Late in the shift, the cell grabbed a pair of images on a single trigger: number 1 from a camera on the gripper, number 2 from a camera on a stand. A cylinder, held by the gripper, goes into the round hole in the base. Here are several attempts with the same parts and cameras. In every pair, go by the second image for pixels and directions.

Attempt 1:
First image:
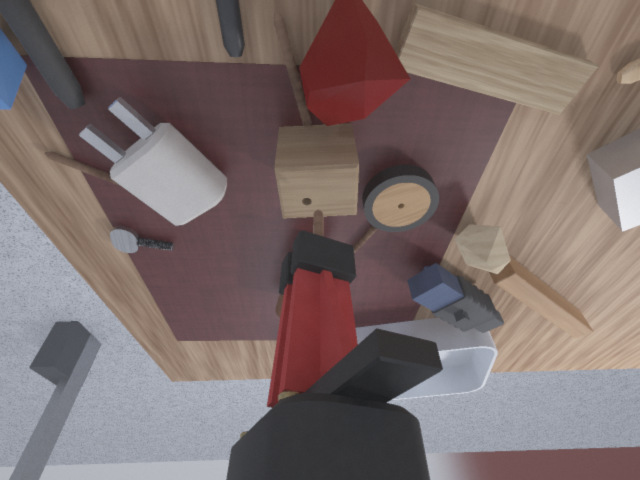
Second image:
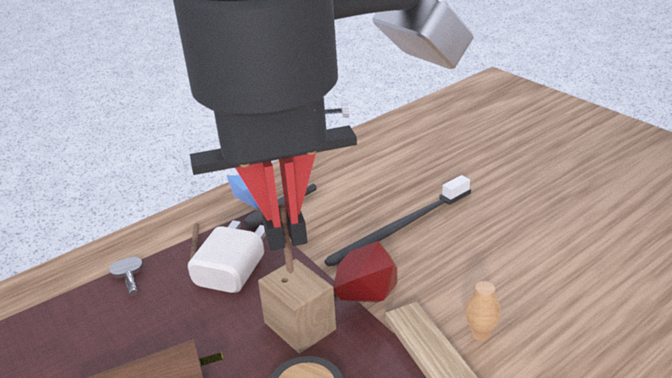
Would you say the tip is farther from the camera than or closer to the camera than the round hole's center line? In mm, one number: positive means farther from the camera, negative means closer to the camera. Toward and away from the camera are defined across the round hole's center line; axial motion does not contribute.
-3.5

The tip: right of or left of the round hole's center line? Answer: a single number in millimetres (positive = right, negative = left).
4.0

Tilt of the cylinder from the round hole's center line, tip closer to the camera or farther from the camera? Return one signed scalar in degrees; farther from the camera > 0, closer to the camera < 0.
-1

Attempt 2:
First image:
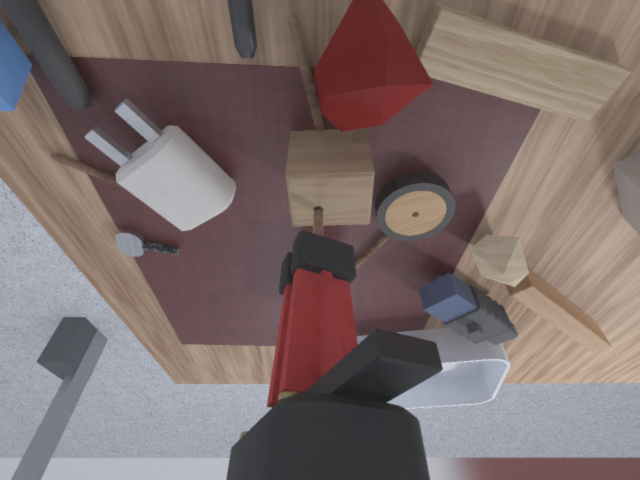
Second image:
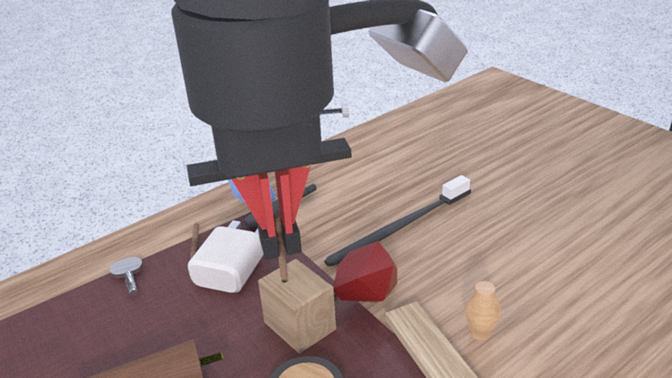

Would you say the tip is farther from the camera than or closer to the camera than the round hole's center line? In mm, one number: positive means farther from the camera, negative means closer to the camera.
0.0

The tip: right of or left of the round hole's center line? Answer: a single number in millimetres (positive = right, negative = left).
0.0

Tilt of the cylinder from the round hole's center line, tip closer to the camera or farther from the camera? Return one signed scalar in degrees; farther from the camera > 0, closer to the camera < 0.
0

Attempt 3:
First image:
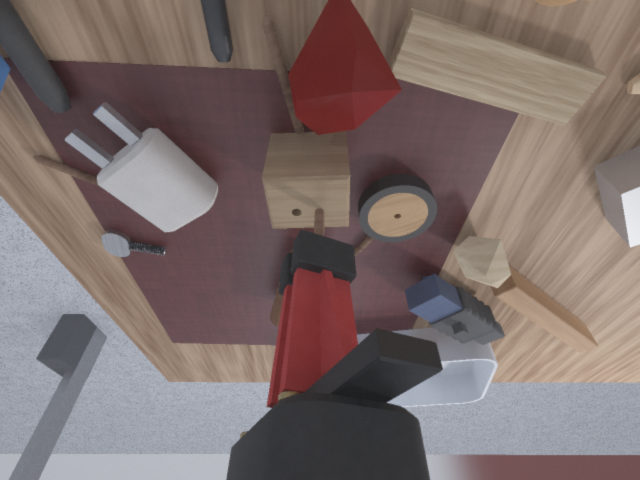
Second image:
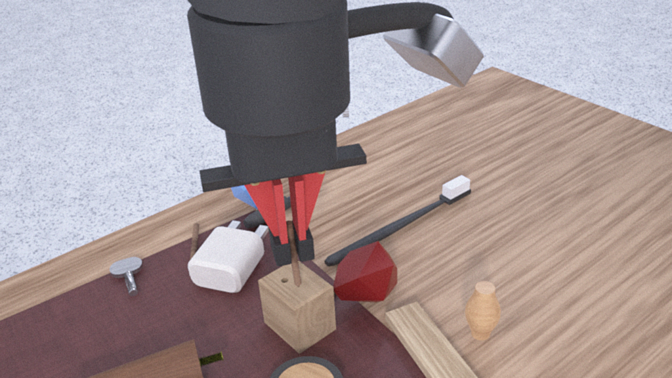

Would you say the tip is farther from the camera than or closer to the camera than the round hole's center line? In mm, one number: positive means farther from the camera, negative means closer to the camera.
-7.2

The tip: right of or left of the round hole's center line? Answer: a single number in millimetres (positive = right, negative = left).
7.7

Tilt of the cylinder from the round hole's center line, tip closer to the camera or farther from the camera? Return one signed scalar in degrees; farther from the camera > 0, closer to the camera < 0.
0

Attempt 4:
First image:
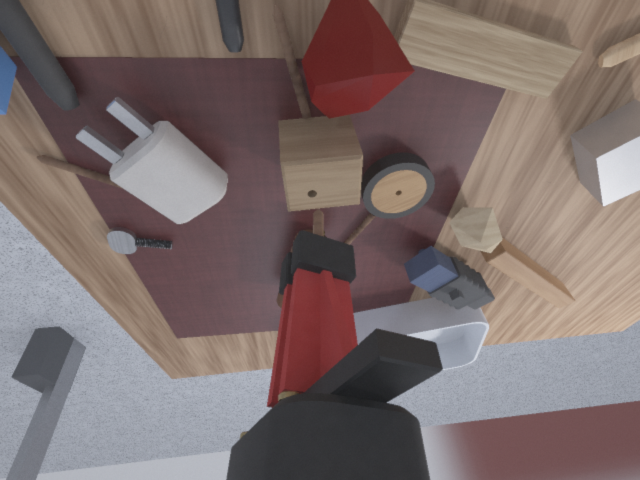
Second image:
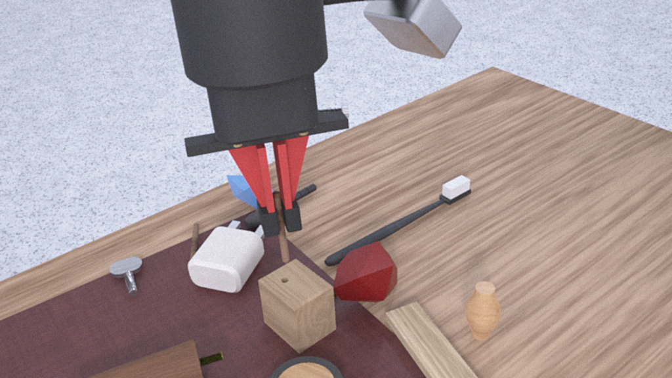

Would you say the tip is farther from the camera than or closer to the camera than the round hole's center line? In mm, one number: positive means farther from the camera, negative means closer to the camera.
-0.6

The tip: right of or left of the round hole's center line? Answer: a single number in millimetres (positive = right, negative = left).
2.2

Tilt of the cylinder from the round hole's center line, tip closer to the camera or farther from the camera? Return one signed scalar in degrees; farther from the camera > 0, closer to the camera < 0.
-6

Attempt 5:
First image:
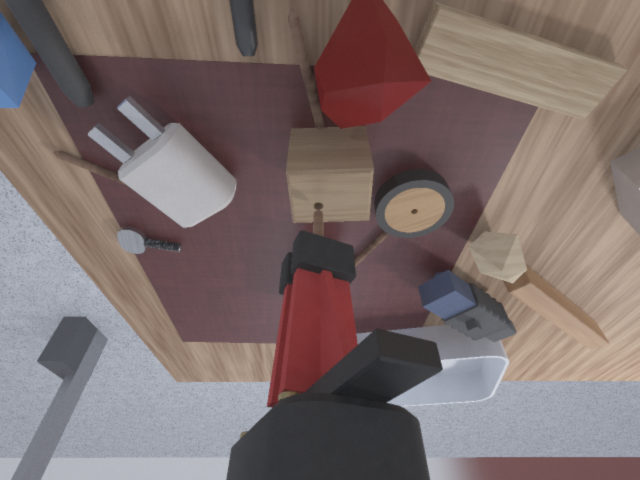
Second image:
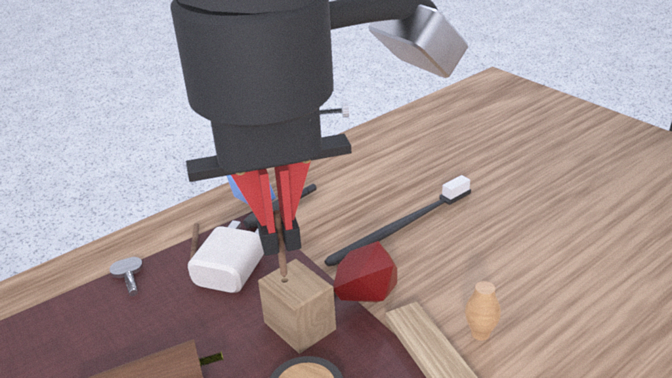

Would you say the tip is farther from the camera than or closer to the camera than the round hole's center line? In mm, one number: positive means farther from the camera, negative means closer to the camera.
0.0

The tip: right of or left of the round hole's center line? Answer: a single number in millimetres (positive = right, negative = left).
0.1

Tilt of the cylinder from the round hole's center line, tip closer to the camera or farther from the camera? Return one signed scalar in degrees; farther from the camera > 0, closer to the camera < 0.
0
